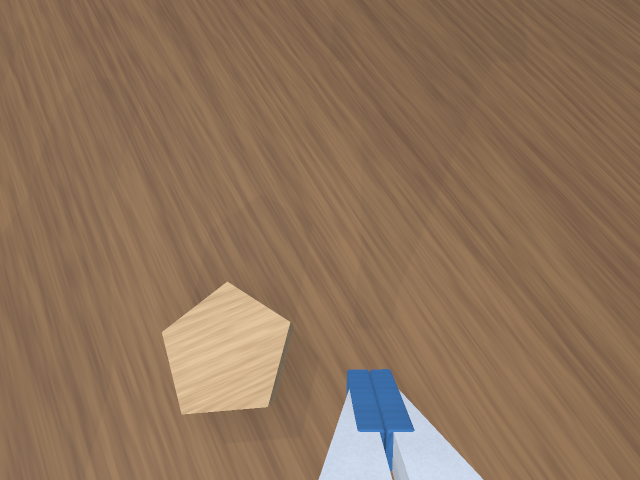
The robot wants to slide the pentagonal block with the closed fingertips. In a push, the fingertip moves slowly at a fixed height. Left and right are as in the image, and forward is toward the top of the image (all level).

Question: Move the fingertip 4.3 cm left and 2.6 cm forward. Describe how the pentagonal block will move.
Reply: It slides, and turns counterclockwise by about 25° (seen from above).
